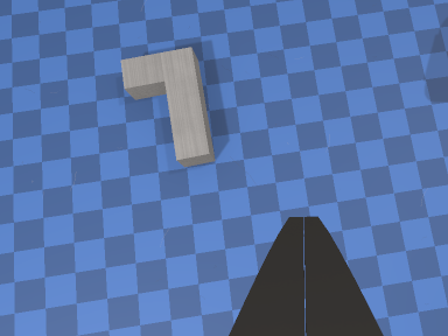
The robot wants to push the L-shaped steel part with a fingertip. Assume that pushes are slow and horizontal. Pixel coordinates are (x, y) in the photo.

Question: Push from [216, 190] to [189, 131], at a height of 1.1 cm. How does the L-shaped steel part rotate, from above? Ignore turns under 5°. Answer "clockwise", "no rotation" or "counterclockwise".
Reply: no rotation
